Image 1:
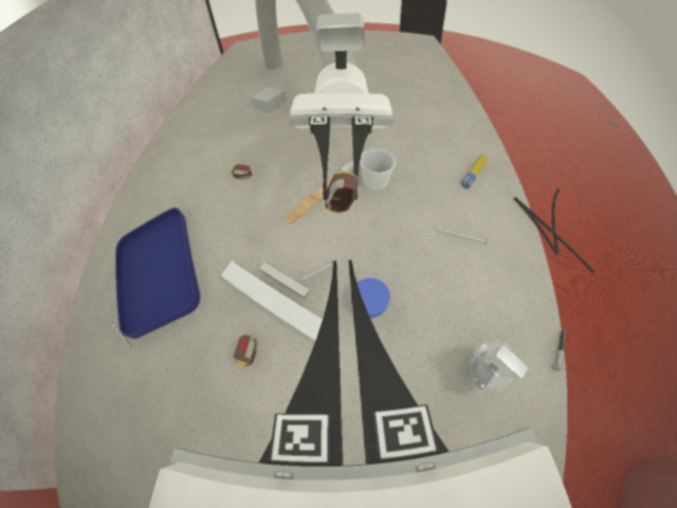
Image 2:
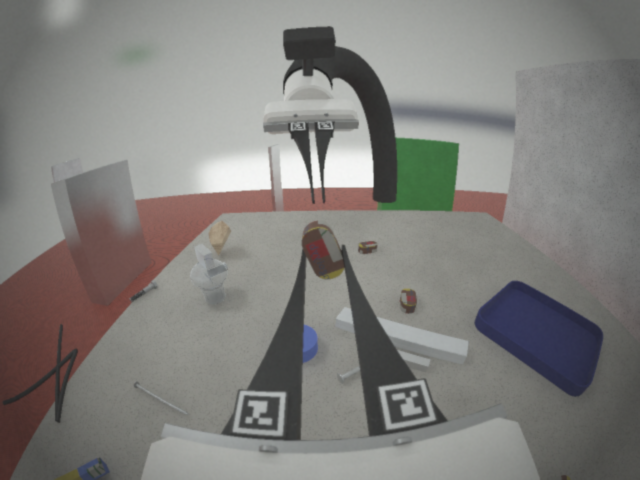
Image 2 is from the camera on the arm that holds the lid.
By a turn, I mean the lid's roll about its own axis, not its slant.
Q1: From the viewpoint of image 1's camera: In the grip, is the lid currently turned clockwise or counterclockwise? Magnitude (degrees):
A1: clockwise, 19°
